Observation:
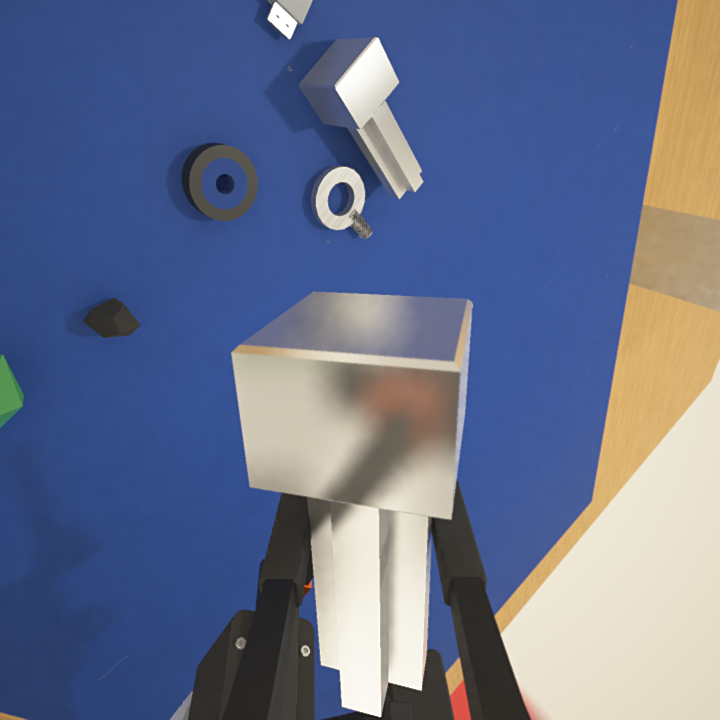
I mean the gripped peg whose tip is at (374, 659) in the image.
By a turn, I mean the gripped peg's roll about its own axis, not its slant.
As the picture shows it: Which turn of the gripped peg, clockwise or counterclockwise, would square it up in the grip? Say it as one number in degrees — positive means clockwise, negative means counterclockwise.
-15
